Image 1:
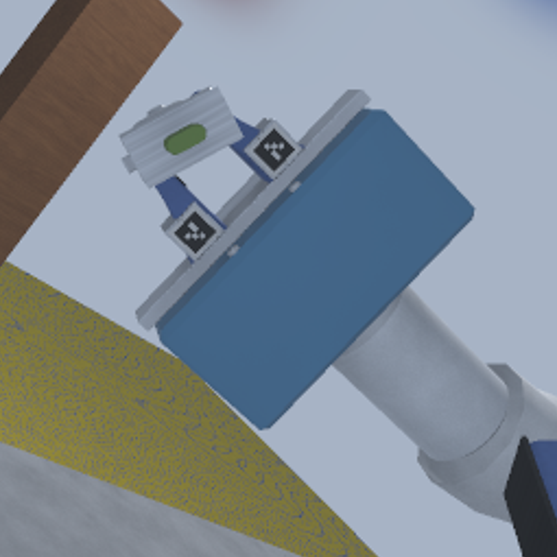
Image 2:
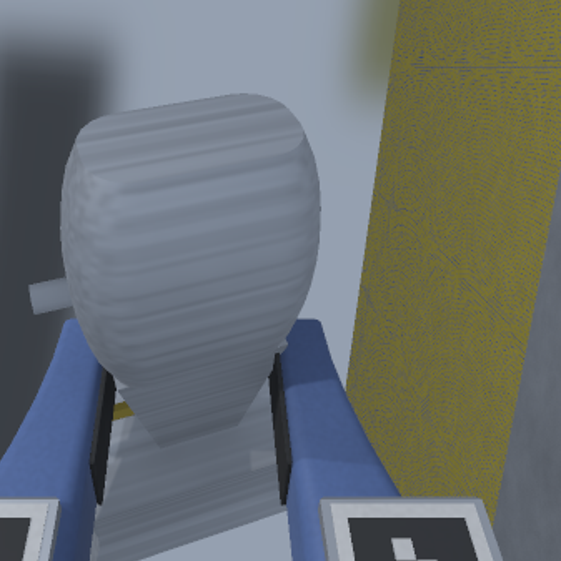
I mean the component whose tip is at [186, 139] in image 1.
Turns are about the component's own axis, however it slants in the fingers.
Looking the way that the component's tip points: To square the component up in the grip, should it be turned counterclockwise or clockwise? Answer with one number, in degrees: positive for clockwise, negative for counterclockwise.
18
